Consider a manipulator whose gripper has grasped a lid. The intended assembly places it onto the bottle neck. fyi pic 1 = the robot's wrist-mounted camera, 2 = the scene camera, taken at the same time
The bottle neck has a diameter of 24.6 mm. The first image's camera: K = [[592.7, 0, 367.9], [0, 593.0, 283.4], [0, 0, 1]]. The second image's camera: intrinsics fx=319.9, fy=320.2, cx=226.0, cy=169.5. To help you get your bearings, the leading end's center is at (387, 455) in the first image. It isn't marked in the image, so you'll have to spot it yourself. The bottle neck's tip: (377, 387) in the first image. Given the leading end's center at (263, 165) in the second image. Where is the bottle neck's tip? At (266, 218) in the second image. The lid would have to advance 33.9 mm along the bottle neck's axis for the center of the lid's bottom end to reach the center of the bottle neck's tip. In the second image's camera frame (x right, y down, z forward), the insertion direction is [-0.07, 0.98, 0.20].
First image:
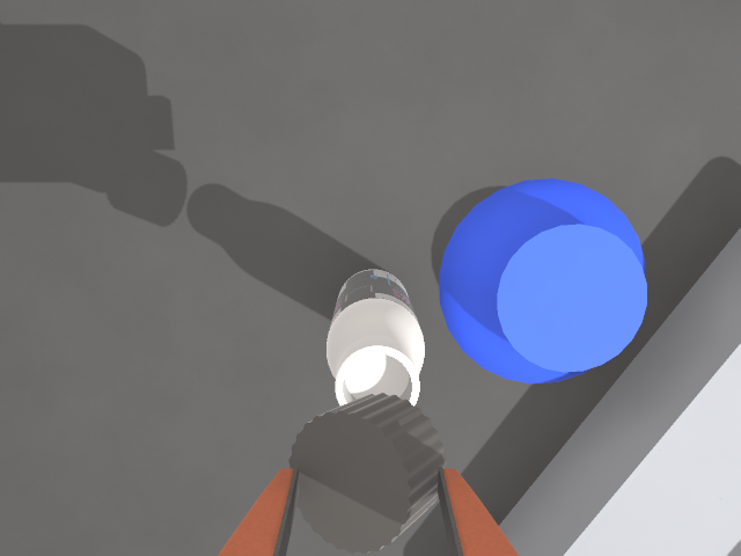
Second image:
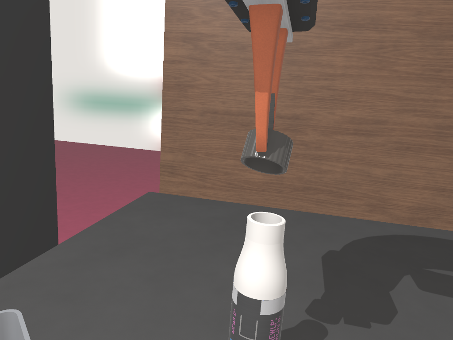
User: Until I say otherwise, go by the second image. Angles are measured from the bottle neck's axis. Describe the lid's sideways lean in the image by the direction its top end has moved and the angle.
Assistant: Right, 8°
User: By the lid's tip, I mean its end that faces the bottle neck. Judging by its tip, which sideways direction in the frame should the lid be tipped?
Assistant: Right
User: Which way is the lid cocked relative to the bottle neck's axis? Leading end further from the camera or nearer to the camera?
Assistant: Nearer
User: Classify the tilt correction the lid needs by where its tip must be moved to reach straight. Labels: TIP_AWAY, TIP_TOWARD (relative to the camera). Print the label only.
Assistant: TIP_AWAY
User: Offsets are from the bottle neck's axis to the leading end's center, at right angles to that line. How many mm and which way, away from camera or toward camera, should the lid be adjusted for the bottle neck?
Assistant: 1 mm away from the camera.
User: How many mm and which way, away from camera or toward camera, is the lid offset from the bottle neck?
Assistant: 1 mm toward the camera.
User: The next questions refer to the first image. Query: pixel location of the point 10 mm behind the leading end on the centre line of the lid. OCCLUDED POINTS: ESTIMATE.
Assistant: (366, 469)
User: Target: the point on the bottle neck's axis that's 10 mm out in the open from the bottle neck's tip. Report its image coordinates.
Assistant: (378, 399)
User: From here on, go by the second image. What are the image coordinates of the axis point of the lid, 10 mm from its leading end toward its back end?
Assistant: (267, 151)
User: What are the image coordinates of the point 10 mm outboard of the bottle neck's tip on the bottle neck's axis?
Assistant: (268, 203)
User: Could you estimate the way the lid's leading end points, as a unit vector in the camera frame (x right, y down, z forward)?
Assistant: [-0.27, 0.92, -0.27]
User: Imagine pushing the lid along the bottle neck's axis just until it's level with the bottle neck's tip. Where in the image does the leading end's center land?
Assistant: (258, 217)
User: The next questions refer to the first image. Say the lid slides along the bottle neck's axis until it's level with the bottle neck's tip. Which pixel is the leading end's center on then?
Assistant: (383, 404)
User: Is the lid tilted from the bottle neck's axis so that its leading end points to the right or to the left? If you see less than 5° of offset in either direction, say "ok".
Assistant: Right
